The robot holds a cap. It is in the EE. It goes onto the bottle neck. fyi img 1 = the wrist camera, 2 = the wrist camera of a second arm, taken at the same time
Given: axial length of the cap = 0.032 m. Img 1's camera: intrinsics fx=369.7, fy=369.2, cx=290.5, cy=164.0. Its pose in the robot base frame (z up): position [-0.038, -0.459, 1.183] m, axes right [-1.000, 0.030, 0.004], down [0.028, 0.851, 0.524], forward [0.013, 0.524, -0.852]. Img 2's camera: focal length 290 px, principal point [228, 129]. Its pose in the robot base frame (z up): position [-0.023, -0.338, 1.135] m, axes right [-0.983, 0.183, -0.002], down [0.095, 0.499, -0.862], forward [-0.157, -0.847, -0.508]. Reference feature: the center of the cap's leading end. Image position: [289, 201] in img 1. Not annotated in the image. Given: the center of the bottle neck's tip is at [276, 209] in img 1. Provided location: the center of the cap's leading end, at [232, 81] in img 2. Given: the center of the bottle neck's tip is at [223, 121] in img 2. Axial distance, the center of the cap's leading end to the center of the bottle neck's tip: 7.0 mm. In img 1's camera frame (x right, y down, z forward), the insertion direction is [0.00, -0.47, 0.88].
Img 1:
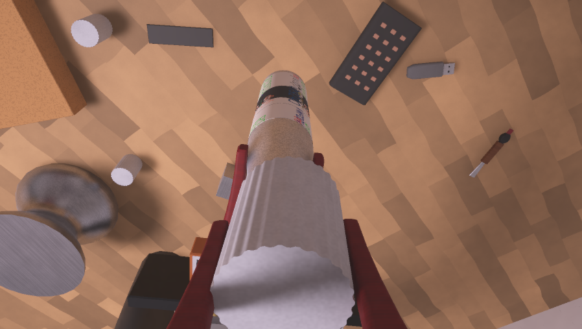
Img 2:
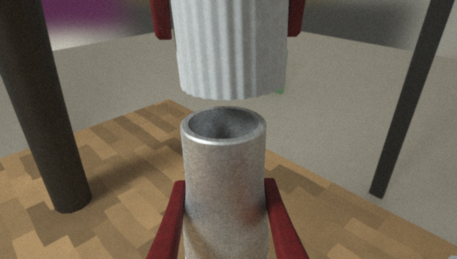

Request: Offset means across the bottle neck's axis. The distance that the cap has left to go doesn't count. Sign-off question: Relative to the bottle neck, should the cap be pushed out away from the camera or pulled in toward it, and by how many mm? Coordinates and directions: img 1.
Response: Out away from the camera, 7.5 mm
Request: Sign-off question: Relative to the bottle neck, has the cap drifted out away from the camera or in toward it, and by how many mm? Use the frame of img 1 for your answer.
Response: In toward the camera, 7.5 mm
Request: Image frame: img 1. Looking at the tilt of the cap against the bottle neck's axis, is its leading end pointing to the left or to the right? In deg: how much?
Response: Right, 2.0°
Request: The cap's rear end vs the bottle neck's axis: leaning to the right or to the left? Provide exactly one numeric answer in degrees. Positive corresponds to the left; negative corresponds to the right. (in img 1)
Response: 2.0
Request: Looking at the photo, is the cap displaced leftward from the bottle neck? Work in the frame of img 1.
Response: No
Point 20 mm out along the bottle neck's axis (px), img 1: [273, 259]
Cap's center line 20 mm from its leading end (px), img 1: [285, 255]
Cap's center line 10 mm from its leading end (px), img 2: [230, 38]
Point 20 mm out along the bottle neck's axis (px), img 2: [220, 30]
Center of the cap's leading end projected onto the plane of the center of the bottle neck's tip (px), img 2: [233, 108]
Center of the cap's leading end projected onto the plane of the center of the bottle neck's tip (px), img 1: [289, 186]
